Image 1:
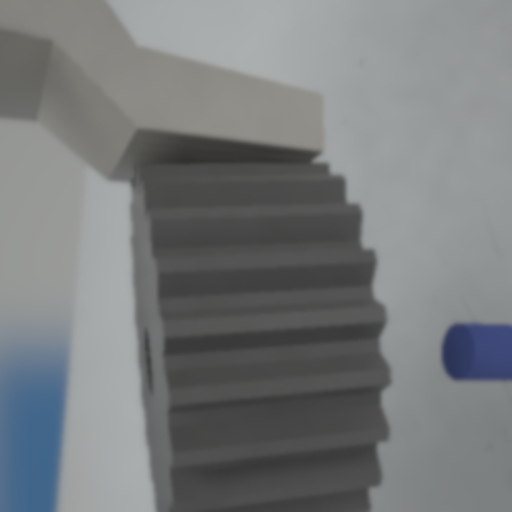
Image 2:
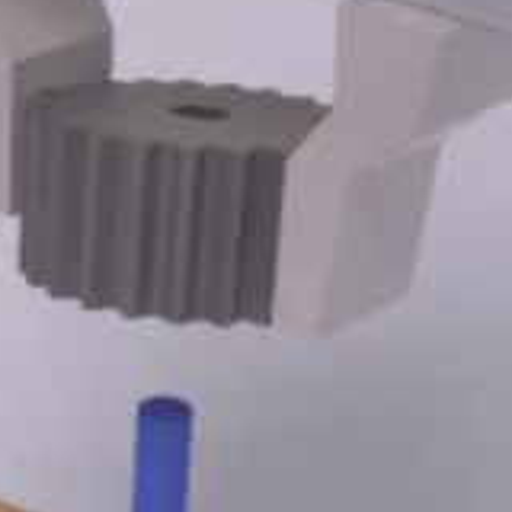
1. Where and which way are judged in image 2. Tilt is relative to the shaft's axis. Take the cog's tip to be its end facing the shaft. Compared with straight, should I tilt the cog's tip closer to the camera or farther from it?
Farther from the camera.
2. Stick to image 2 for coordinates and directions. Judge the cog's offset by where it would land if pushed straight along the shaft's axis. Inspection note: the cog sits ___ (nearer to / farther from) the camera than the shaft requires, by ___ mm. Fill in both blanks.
Farther from, 2 mm
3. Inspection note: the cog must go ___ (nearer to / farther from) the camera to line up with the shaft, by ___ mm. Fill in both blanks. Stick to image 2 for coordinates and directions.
Nearer to, 2 mm
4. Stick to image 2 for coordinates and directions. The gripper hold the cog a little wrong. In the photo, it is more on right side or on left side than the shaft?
Right side
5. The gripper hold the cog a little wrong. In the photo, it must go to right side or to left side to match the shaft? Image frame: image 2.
Left side
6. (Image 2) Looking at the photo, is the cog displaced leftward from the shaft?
No
